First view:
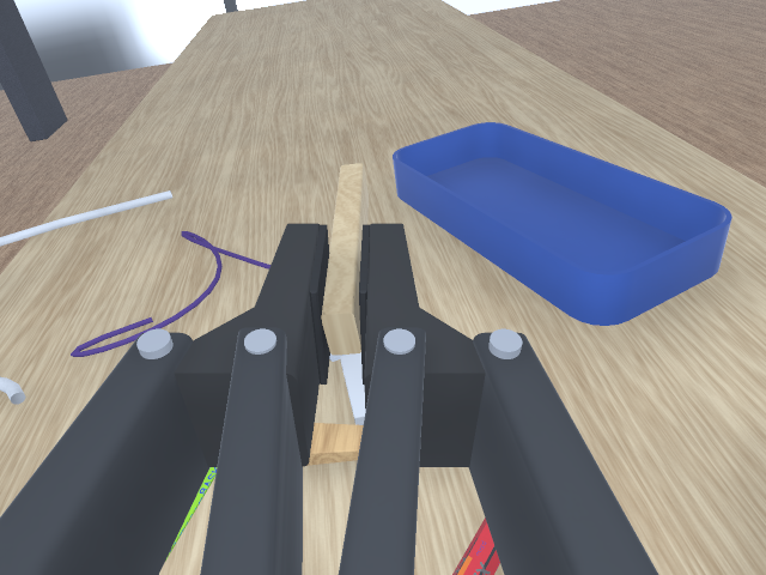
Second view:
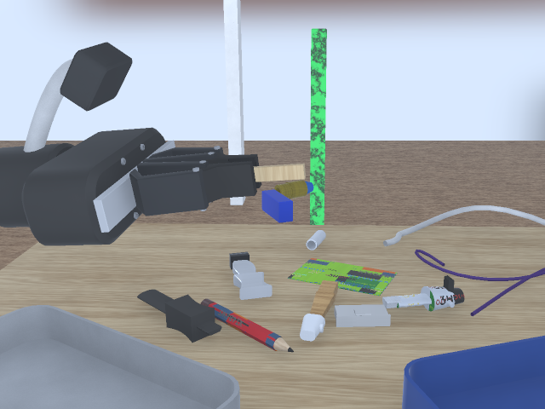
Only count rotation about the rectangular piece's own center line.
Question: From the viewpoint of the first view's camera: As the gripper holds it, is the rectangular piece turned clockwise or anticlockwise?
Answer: anticlockwise
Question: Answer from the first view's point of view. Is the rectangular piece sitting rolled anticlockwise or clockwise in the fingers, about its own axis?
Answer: anticlockwise
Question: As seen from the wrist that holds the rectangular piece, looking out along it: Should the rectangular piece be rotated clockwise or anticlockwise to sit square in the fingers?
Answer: clockwise
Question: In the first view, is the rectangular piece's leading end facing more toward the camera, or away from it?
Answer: away
